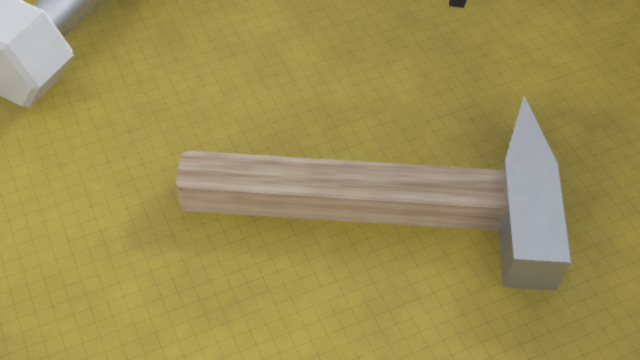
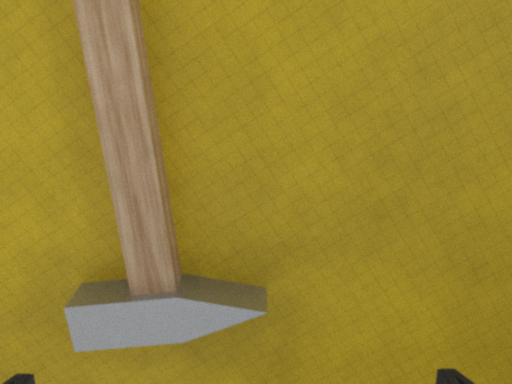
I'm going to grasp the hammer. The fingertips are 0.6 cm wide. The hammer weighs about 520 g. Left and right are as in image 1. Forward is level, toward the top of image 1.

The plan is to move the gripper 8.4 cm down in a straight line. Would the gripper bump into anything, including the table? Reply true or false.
false
